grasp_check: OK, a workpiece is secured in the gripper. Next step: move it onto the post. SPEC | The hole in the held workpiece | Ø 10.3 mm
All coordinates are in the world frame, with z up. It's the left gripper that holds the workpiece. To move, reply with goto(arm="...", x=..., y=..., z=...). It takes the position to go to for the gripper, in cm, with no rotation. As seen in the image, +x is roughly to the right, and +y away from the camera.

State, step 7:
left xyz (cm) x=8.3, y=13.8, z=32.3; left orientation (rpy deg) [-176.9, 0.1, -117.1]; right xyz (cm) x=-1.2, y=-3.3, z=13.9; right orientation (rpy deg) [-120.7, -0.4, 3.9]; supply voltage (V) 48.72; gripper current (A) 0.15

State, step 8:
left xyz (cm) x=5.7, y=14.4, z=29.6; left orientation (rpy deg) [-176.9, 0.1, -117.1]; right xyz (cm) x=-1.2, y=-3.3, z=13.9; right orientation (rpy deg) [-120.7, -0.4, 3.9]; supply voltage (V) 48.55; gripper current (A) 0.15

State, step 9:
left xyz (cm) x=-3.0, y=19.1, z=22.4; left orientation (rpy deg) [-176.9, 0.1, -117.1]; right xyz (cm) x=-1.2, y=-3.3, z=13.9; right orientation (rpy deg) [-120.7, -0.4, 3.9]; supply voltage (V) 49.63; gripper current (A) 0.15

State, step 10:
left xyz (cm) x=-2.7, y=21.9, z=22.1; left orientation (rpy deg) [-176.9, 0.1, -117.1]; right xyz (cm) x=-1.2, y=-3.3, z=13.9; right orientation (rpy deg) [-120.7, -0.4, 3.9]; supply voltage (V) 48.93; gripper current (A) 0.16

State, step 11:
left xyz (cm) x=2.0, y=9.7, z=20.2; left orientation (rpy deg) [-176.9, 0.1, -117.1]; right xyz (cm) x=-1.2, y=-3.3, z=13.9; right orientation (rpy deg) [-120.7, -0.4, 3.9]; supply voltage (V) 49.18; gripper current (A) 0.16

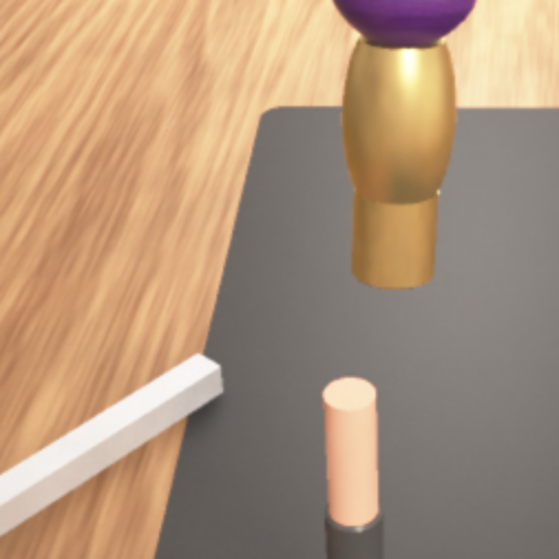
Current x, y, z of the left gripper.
x=2.0, y=9.7, z=20.2
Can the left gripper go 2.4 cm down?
goto(arm="left", x=2.0, y=9.7, z=17.8)
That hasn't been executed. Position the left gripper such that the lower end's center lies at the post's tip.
goto(arm="left", x=1.2, y=10.1, z=17.3)
